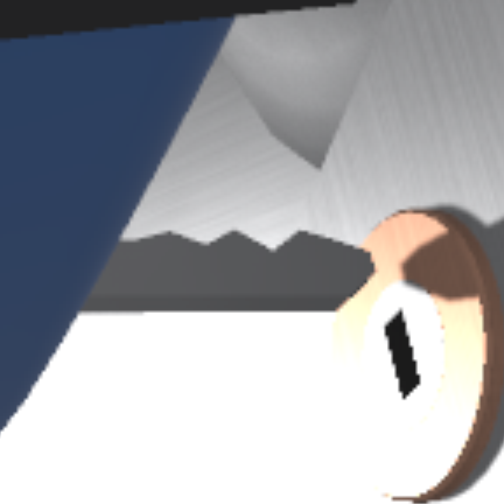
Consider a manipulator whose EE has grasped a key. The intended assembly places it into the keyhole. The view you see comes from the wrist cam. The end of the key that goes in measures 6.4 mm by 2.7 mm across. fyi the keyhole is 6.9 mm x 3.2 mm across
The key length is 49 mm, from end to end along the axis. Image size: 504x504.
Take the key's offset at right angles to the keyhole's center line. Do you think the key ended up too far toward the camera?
No
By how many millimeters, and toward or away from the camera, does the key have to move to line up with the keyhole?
3 mm toward the camera.
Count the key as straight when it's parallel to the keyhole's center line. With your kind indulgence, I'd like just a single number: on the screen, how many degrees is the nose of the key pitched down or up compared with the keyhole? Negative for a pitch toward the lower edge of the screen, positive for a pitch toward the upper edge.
+3°
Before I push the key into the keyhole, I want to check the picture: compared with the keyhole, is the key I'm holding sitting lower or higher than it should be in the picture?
higher
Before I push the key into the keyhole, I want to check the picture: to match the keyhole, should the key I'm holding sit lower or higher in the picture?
lower
